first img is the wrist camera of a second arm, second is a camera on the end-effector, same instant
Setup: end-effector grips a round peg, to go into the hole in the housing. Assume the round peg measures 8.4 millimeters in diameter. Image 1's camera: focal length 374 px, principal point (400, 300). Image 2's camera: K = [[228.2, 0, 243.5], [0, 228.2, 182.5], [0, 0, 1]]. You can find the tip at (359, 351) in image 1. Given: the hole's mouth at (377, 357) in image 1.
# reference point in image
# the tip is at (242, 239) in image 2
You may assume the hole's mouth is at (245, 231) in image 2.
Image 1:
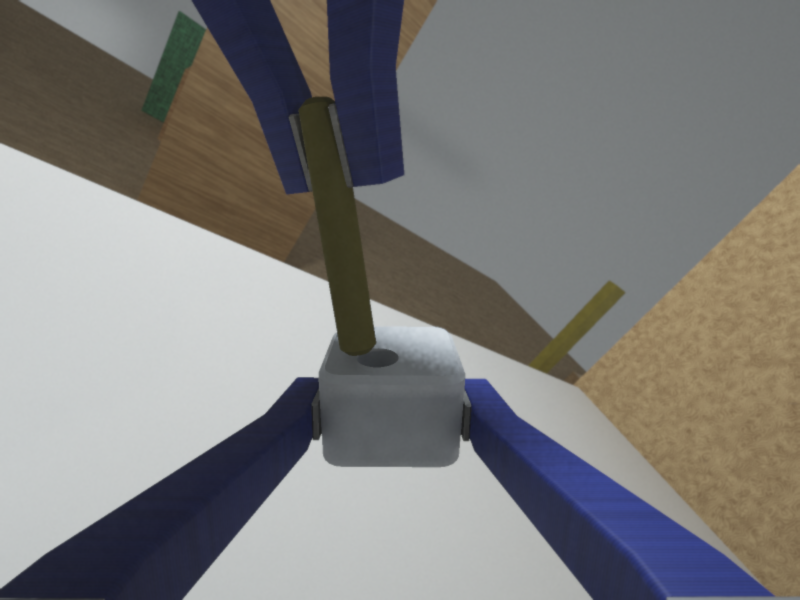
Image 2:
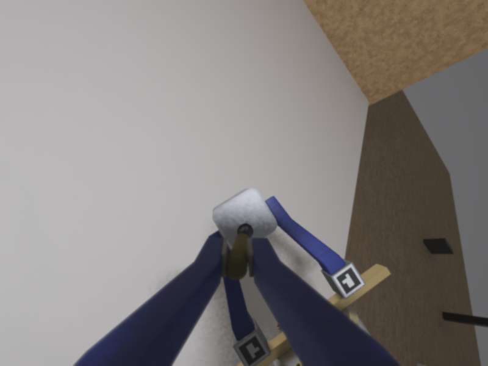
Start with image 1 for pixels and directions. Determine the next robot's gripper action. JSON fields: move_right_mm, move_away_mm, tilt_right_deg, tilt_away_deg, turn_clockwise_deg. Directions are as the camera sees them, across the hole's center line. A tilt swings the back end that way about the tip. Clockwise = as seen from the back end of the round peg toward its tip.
{"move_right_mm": 4.2, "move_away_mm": 2.3, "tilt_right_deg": 8, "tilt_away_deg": -6, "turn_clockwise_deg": 0}
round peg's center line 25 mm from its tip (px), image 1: (341, 242)
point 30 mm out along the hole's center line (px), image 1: (377, 230)
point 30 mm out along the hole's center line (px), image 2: (254, 242)
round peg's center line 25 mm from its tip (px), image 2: (240, 250)
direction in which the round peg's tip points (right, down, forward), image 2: [0.04, 0.04, 1.00]
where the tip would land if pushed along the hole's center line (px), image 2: (241, 238)
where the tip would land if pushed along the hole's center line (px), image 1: (359, 362)
